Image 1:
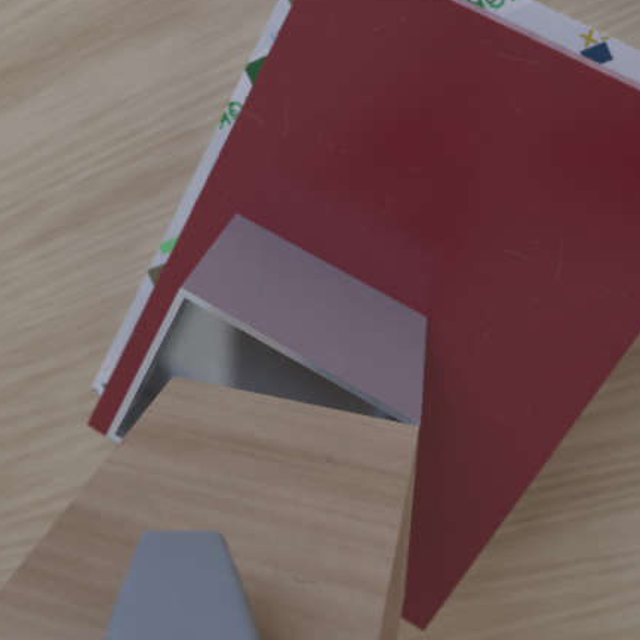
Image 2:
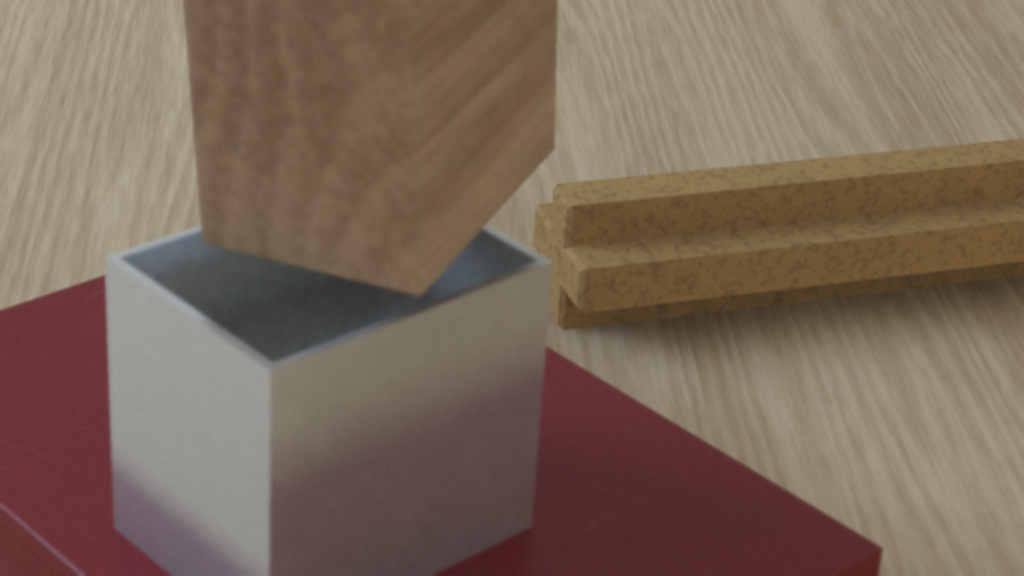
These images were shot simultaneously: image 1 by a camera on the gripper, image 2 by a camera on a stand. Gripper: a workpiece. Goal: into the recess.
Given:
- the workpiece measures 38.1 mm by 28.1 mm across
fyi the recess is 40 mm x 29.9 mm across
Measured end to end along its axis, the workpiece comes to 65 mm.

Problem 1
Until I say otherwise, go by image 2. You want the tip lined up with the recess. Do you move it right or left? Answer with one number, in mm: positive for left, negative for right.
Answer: 6.3
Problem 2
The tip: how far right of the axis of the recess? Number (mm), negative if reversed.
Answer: 6.3
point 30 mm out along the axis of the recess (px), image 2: (336, 25)
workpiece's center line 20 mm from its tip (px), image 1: (250, 563)
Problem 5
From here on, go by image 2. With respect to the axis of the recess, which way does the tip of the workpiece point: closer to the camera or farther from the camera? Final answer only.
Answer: farther
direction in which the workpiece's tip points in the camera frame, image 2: [-0.01, 0.85, 0.53]
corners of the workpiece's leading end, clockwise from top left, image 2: (208, 244), (356, 111), (549, 152), (419, 296)
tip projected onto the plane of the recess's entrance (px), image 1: (293, 458)
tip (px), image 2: (385, 196)
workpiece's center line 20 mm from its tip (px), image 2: (381, 45)
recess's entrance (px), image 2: (331, 258)
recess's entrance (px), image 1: (253, 430)
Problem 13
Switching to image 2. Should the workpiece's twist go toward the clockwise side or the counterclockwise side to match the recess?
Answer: clockwise
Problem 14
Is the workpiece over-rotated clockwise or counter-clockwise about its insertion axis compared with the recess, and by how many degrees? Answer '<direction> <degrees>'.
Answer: counter-clockwise 24
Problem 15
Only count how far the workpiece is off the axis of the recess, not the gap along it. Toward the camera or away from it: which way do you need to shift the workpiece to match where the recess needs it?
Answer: Toward
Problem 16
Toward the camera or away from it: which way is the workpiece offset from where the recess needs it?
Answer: Away
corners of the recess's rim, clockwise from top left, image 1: (184, 297), (409, 425), (321, 561), (114, 434)
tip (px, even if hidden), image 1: (286, 481)
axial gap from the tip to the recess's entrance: 6.4 mm
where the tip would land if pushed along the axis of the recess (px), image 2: (383, 243)
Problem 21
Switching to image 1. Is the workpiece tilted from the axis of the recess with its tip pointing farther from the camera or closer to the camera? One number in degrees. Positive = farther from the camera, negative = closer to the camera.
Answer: 1
